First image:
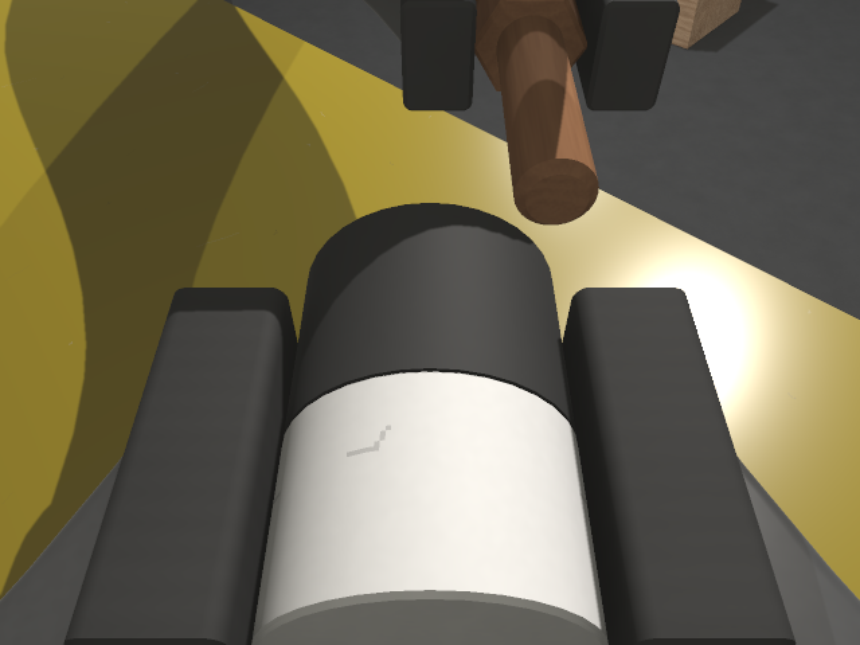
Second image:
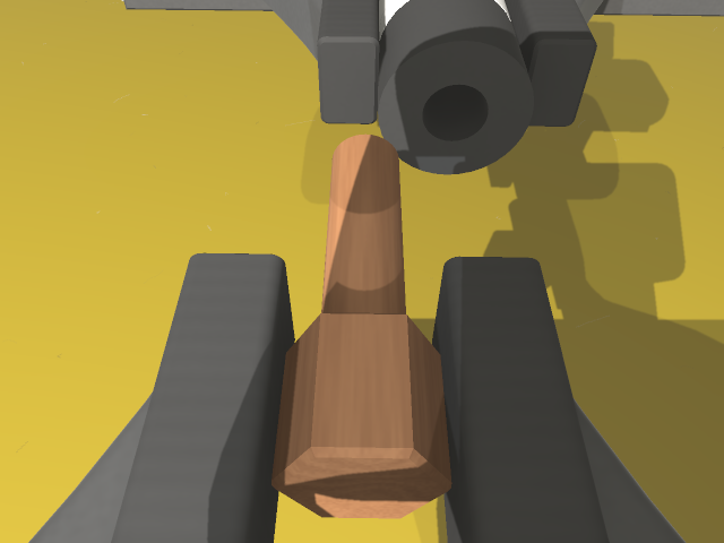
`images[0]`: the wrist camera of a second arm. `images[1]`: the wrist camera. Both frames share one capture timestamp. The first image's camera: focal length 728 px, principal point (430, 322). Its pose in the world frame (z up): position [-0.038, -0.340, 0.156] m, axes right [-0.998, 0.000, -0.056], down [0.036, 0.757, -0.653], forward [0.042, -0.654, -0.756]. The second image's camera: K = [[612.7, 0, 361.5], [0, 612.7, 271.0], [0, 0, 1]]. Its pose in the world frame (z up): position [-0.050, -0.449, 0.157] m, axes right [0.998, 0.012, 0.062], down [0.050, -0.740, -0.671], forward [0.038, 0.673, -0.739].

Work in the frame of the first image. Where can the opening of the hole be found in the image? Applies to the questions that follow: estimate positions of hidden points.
(429, 297)

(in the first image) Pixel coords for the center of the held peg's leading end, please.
(557, 200)

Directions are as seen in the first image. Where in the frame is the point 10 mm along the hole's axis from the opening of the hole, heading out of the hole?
(429, 216)

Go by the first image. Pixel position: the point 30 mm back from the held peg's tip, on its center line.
(527, 35)

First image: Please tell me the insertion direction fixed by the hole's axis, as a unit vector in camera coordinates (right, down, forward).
[0.00, 0.76, -0.66]

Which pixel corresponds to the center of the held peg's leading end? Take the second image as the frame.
(365, 157)

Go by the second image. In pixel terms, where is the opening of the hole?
(455, 113)

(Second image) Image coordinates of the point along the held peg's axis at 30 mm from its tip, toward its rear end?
(362, 381)

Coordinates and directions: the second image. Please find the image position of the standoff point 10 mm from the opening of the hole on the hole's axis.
(462, 162)

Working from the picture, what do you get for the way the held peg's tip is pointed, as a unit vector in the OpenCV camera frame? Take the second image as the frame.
[0.01, -0.74, 0.67]

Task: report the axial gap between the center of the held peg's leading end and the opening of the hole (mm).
10.8 mm

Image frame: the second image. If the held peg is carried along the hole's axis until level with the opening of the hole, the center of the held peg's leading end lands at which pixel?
(366, 104)

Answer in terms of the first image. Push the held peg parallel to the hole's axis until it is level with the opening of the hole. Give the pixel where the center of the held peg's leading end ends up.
(572, 287)

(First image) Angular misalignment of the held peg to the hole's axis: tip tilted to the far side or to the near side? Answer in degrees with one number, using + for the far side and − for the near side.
0

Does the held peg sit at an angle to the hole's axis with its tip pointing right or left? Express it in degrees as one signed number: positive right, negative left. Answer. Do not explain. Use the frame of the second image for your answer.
0
